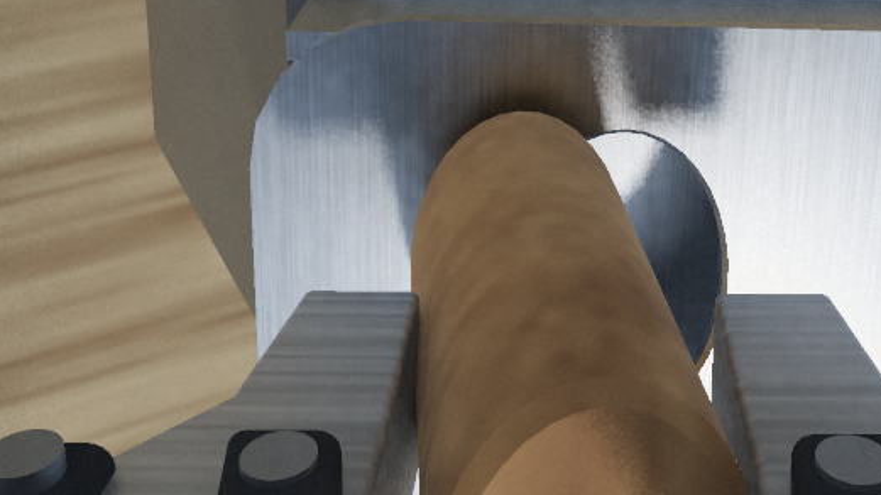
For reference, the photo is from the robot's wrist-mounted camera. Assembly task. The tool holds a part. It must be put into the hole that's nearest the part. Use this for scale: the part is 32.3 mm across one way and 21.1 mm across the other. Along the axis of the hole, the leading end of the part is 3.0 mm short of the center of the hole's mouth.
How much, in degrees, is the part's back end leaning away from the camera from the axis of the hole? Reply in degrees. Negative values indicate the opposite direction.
1.0

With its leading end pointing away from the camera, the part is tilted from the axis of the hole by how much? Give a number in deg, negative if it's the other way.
-1.0
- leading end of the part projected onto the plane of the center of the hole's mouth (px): (519, 246)
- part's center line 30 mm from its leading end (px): (563, 459)

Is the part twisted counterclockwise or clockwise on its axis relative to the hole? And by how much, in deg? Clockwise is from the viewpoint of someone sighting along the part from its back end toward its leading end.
counterclockwise, 1.7°

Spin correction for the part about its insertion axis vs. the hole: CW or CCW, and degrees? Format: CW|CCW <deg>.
CW 1.7
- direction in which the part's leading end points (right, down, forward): [-0.14, -0.28, 0.95]

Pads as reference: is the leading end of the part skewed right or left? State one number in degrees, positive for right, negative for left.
-8.6

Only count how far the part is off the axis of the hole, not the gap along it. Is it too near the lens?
Yes

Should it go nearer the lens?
No

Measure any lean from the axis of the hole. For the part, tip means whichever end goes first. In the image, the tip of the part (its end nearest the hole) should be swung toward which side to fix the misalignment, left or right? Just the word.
right
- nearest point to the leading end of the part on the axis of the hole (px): (620, 299)
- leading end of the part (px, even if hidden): (519, 261)
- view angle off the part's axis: 29.1°

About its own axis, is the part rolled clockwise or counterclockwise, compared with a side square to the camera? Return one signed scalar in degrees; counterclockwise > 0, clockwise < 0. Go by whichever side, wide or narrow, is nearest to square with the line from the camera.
-10.9
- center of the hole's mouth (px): (618, 283)
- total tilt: 6.6°
